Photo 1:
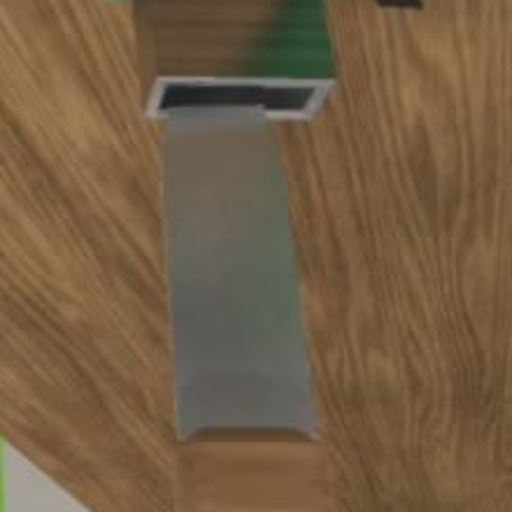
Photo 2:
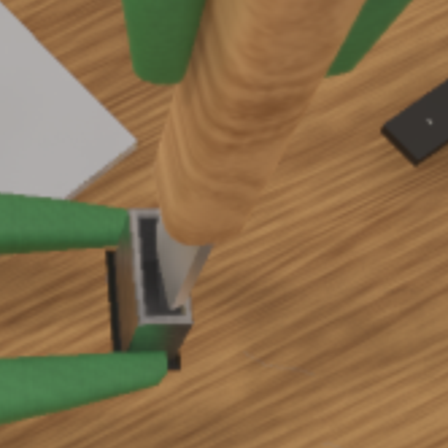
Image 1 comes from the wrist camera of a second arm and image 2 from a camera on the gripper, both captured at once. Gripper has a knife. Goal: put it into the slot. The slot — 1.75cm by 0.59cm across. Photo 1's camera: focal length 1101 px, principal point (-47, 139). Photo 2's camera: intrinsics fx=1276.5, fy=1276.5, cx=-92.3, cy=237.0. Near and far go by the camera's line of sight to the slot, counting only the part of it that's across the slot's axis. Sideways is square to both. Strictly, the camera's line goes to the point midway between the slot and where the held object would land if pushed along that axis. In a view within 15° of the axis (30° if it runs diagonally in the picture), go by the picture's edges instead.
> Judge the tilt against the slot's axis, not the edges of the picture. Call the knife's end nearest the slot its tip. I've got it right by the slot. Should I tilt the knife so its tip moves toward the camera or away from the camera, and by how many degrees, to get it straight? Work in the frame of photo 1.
Tip toward the camera, 2°
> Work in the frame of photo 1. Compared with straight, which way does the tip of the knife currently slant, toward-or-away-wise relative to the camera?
Away from the camera
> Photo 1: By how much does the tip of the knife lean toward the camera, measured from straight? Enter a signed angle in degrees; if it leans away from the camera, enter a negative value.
-2°
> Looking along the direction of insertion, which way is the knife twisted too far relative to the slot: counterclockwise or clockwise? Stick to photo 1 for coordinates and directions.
counterclockwise
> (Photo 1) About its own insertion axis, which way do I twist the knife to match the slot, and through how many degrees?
Clockwise, through 7 degrees.
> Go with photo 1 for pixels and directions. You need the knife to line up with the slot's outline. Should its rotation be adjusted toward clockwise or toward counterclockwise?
It should be adjusted toward clockwise.
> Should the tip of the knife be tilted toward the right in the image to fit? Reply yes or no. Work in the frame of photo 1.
no
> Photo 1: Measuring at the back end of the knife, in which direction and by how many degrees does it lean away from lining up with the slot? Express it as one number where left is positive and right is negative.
+2°
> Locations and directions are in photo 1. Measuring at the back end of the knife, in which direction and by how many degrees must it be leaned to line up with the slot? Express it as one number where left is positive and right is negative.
-2°
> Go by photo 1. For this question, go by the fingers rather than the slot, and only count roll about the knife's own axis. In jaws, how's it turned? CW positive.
-6°
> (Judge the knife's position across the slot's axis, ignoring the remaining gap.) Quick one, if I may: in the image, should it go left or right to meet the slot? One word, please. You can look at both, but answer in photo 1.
right
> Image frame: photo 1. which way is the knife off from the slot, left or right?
left
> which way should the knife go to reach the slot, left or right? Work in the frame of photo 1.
right
